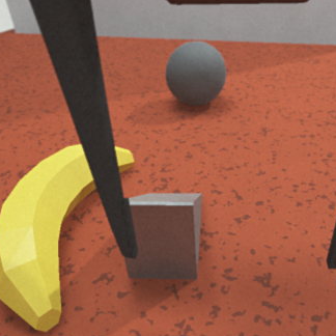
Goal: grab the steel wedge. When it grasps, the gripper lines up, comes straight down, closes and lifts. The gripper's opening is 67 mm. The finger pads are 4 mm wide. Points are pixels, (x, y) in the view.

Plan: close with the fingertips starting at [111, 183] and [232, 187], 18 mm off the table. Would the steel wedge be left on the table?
Yes
